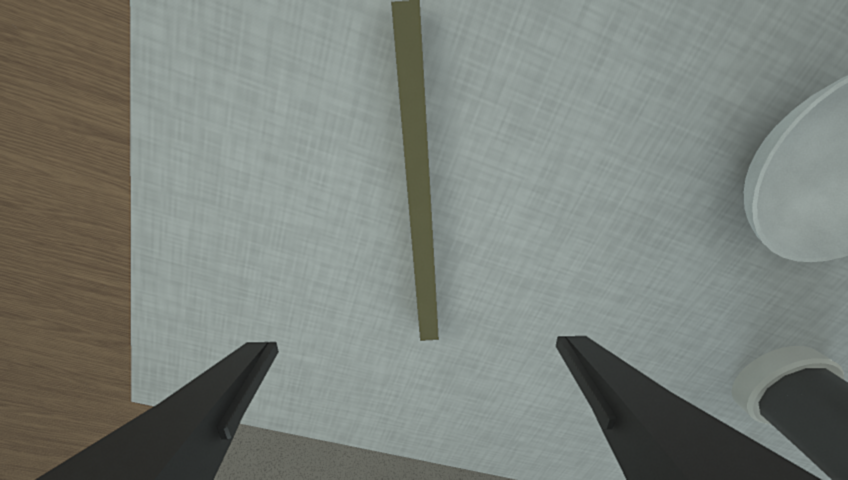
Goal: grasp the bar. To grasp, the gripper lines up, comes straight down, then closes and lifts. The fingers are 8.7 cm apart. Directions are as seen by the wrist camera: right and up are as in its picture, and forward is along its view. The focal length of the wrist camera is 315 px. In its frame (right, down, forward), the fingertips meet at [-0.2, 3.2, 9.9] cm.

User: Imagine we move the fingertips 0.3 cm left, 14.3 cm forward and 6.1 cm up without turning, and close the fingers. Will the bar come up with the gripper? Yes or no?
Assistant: Yes

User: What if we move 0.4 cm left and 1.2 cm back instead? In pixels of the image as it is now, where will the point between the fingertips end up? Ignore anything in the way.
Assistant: [404, 358]

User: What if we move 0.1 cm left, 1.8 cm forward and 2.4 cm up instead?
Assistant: [416, 263]

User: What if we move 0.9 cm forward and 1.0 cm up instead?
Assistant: [418, 305]

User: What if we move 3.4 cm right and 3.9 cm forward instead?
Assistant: [497, 314]

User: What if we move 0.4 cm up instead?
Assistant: [418, 331]

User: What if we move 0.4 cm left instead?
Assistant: [404, 343]

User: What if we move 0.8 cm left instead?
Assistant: [393, 343]
